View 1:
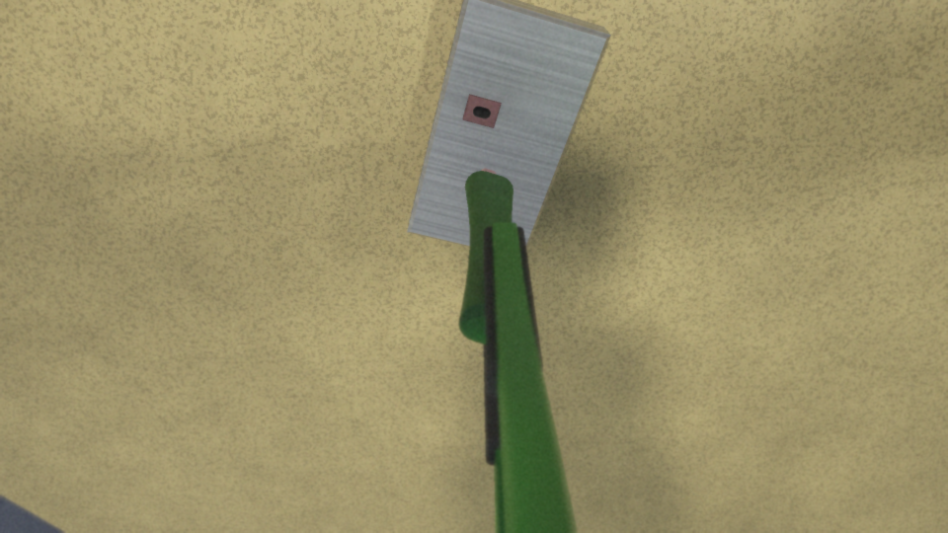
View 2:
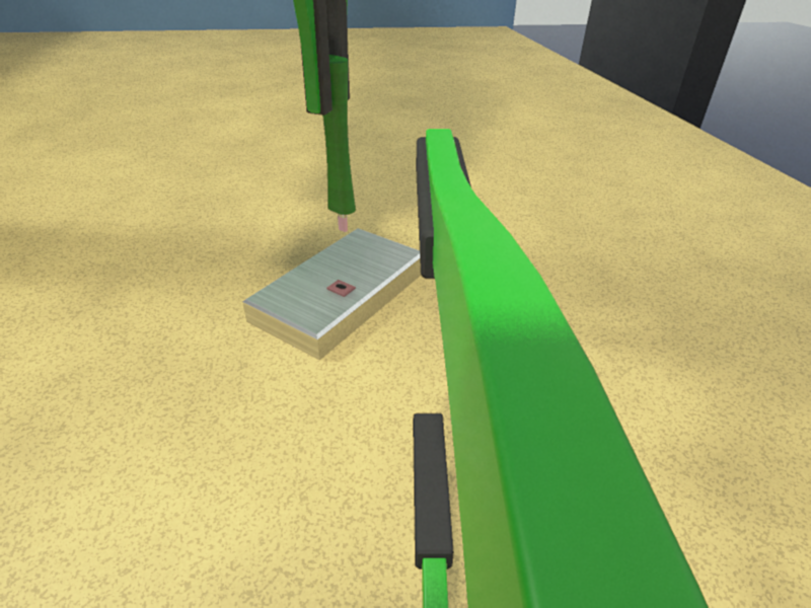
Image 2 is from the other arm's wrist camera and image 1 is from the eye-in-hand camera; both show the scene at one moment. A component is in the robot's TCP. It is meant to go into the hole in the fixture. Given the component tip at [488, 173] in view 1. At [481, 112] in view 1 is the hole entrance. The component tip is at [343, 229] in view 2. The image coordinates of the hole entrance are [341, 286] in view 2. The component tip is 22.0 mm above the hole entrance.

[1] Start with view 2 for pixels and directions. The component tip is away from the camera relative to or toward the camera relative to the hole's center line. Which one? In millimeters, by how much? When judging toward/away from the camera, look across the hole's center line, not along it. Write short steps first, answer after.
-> View 2: tip at [343, 229], hole at [341, 286]
View 1: tip at [488, 173], hole at [481, 112]
Let g be the gap along the axis, d the offset away from view 2's camera, and s the offset to the right in view 2
s ≈ 2.4 mm
In view 2 it looks 23.0 mm out along the axis: 0.82 g + 0.57 d = 23.0
In view 1 it looks 15.6 mm out along the axis: 0.33 g + 0.86 d + 0.38 s = 15.6
Solving: g = 22.1 mm, d = 8.6 mm
Answer: 8.6 mm away
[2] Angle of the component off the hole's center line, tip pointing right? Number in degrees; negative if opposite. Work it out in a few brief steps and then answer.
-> Tip at [343, 229]
50 mm back along its center line: [334, 105]
If it were straight, that would be at [335, 103]
The difference has a component of 1.8 px left
At about 2.88 px/mm, that's 1.8 / 2.88 = 0.6 mm
Its back end leans asin(0.6 / 50) = 1° that way, so its tip points right
Answer: +1
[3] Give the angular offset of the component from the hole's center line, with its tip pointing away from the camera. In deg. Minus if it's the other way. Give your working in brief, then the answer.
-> Tip at [343, 229]
50 mm back along its center line: [334, 105]
If it were straight, that would be at [335, 103]
The difference has a component of 1.5 px toward the camera
At about 0.85 px/mm, that's 1.5 / 0.85 = 1.8 mm
Its back end leans asin(1.8 / 50) = 2° that way, so its tip points away from the camera
Answer: +2
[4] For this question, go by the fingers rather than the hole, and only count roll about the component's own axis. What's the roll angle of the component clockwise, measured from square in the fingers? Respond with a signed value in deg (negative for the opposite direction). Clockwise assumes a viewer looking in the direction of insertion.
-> +18
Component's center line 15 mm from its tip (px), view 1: [489, 197]
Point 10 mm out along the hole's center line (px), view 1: [482, 124]
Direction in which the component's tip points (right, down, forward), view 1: [0.01, -0.53, 0.85]
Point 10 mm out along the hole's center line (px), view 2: [339, 266]
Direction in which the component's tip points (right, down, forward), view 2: [-0.01, 0.78, 0.63]
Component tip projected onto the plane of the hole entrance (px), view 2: [345, 274]
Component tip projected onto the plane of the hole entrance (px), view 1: [487, 141]
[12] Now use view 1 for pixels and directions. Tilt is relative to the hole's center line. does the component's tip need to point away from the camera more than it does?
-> no
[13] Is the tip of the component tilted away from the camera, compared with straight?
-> Yes
